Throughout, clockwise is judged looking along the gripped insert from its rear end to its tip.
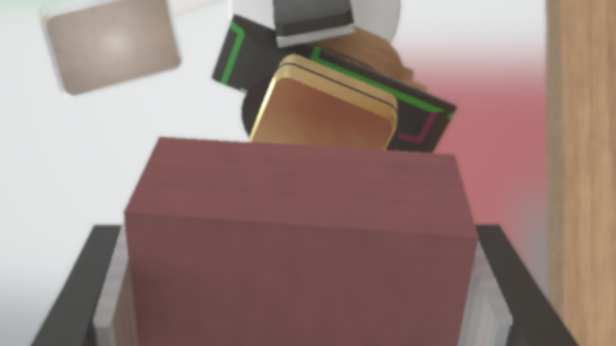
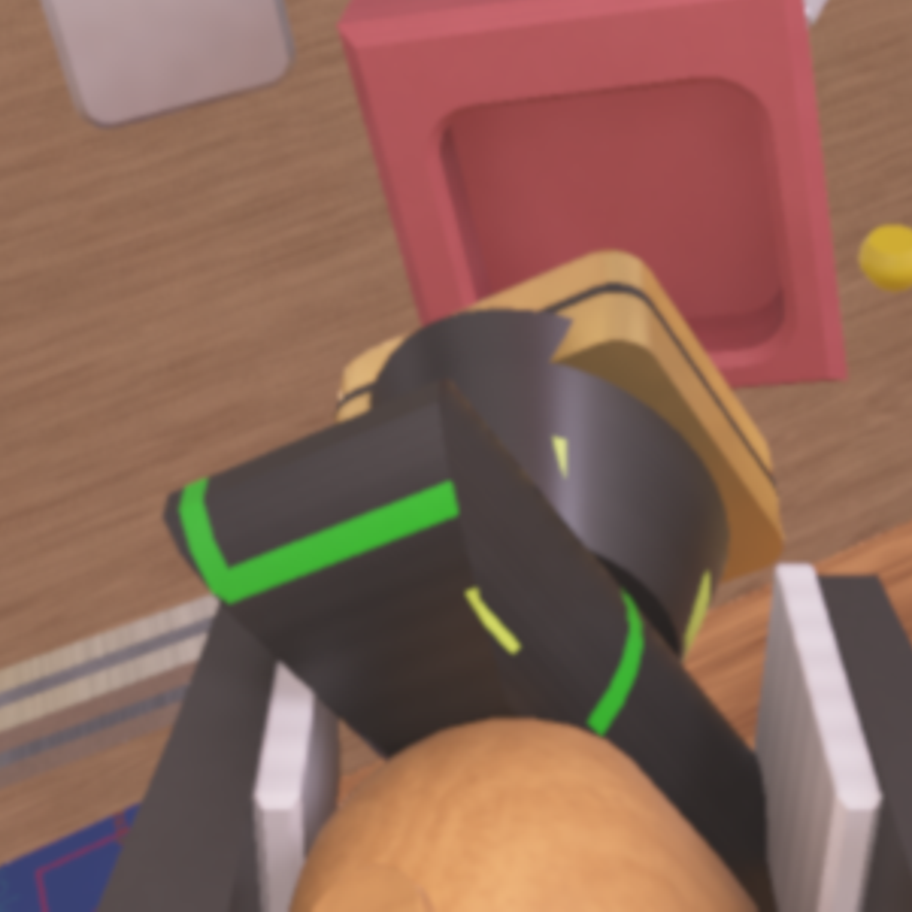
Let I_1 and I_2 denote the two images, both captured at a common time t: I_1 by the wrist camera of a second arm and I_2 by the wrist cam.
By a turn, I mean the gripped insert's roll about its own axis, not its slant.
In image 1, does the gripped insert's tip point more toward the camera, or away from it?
Toward

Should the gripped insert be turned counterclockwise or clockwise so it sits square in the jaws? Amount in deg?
Clockwise, 31.6°
